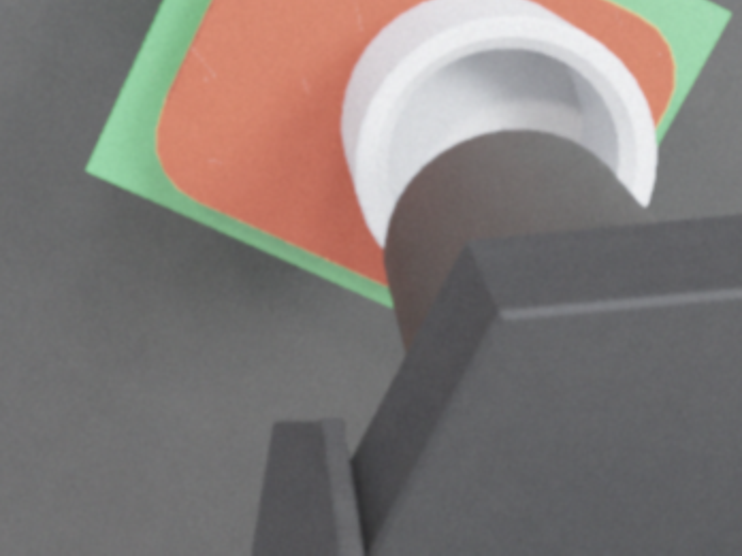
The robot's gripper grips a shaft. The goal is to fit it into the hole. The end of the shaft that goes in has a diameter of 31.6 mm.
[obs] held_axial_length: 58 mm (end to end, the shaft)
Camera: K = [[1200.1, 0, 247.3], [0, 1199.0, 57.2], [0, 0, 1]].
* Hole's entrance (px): (506, 165)
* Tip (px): (510, 250)
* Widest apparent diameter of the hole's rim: 237 px
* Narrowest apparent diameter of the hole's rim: 222 px
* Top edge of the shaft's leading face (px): (517, 128)
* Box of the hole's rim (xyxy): [389, 50, 623, 275]
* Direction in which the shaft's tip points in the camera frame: [0.00, -0.24, 0.97]
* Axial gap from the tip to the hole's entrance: 28.0 mm
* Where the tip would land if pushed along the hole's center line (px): (469, 182)
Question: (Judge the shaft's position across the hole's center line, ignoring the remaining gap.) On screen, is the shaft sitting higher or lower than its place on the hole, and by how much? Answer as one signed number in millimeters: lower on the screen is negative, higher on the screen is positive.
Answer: -2.7 mm
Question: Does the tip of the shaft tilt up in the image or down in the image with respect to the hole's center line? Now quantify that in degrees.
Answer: Up, 2°
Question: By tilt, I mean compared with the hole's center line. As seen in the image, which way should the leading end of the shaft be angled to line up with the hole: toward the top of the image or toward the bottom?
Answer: bottom
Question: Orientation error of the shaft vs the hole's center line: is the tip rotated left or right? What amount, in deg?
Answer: 0°
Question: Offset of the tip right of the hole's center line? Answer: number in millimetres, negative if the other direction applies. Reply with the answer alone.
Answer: -5.3
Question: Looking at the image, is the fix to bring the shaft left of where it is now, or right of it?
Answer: The fix is to bring it right.
